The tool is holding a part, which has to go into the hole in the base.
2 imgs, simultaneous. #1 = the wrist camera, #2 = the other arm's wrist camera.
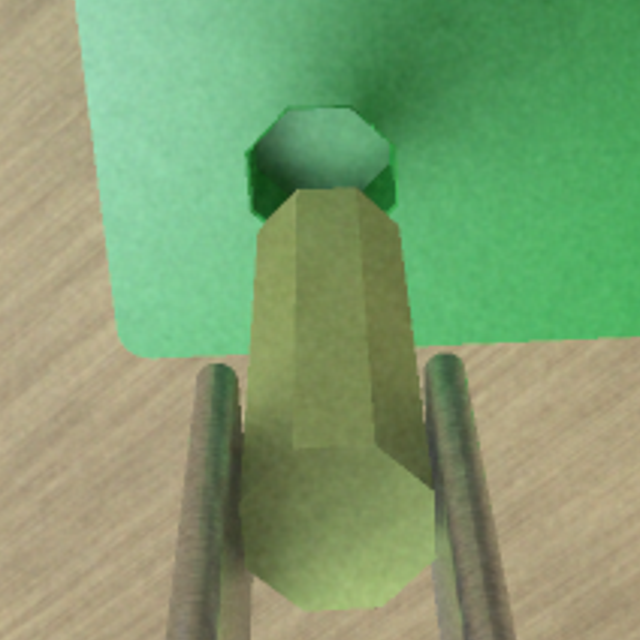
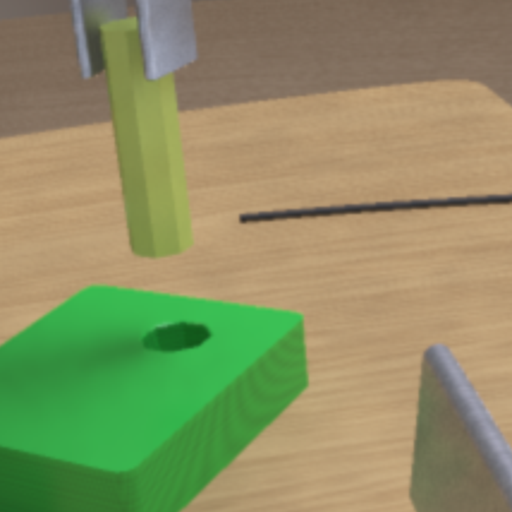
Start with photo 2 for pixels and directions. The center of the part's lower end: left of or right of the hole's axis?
left
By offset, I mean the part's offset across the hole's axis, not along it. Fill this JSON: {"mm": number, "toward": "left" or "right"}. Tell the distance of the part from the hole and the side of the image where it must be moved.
{"mm": 1, "toward": "right"}
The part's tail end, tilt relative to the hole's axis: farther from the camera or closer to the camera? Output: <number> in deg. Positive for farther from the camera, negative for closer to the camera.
-0.2
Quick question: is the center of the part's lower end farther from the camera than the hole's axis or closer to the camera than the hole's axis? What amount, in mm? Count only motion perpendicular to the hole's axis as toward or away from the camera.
0 mm
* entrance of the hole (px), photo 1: (323, 179)
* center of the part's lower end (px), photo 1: (330, 255)
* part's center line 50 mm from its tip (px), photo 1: (337, 481)
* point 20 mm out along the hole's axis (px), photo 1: (324, 240)
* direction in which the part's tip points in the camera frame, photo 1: [-0.09, -0.50, 0.86]
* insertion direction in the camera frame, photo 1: [-0.09, -0.50, 0.86]
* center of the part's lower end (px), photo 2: (161, 246)
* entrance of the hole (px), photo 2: (176, 335)
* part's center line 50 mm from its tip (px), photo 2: (136, 55)
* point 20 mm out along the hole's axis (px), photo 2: (167, 265)
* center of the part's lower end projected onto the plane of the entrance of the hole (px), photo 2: (173, 336)
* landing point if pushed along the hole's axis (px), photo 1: (327, 175)
